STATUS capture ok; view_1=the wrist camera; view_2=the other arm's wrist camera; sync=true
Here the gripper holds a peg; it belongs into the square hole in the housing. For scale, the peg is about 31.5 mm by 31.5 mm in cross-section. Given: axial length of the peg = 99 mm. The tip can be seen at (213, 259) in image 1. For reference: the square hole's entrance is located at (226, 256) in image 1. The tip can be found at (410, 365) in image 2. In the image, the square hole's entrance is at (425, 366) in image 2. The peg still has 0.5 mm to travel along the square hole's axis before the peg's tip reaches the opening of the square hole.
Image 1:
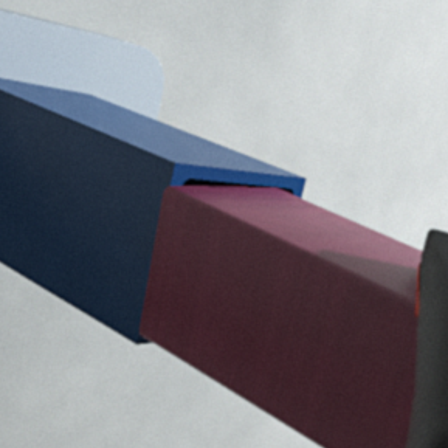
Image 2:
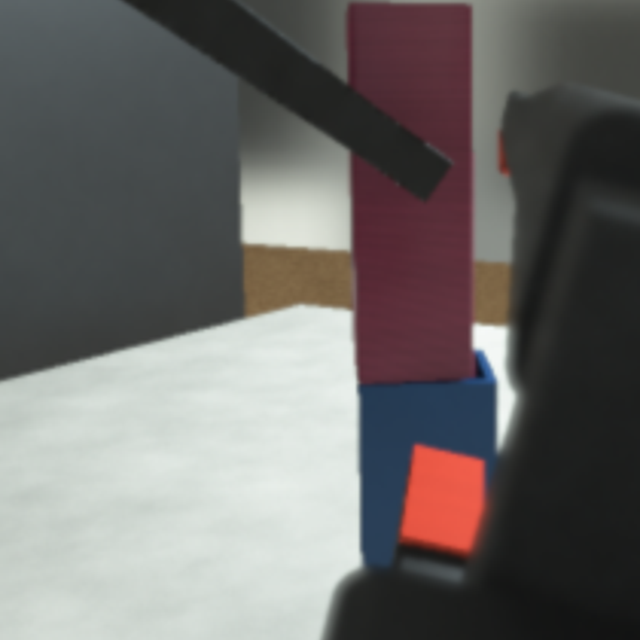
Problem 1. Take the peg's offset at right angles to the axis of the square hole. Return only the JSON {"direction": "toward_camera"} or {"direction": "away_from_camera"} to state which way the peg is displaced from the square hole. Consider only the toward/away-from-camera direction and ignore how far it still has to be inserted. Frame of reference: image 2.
{"direction": "toward_camera"}
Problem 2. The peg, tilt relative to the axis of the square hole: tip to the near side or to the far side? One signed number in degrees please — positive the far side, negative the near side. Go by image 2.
1
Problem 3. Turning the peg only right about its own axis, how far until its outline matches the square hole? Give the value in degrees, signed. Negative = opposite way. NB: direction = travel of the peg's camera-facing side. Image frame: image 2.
-3
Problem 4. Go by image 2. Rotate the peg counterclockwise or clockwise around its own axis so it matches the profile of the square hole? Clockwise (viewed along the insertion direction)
clockwise
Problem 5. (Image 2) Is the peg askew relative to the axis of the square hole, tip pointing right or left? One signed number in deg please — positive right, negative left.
0
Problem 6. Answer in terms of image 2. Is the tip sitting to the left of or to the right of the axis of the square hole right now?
left
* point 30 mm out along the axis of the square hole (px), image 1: (329, 306)
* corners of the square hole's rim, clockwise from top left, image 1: (183, 177), (295, 188), (262, 322), (150, 331)
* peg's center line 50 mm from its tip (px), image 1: (396, 354)
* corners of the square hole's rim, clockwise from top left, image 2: (368, 354), (475, 351), (487, 379), (367, 383)
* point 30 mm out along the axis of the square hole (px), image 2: (424, 261)
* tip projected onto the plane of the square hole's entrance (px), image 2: (410, 367)
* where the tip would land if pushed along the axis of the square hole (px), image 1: (211, 258)
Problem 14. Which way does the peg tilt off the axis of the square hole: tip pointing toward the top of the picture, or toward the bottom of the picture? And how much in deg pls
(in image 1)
up, 1 degree
